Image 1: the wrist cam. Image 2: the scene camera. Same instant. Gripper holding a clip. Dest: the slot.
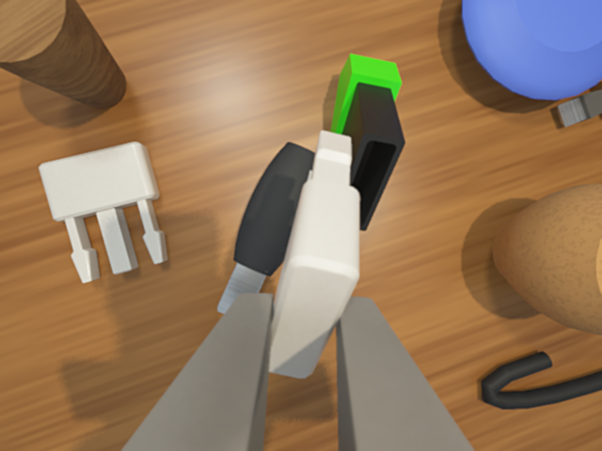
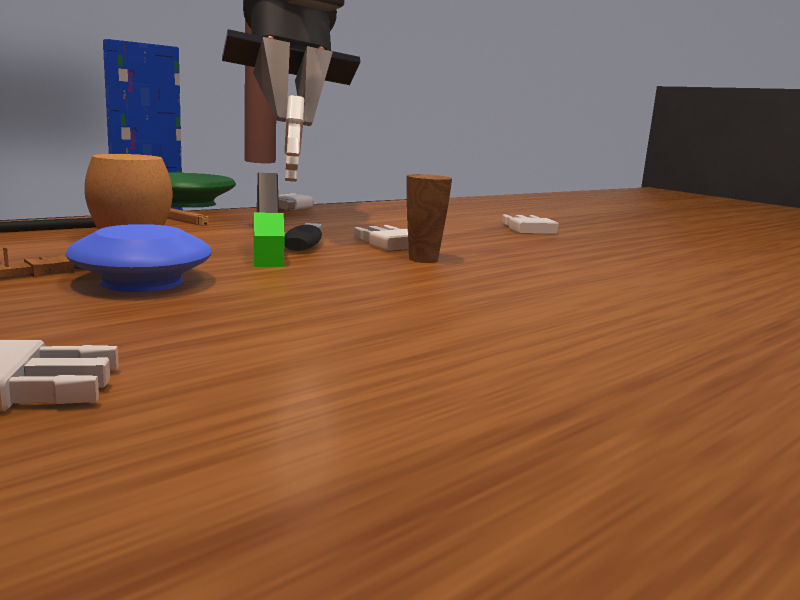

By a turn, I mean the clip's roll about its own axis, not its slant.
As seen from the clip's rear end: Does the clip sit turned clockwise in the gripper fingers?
yes

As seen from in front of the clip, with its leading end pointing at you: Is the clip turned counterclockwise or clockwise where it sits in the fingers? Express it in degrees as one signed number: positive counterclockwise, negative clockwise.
+10

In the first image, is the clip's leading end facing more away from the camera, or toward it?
away
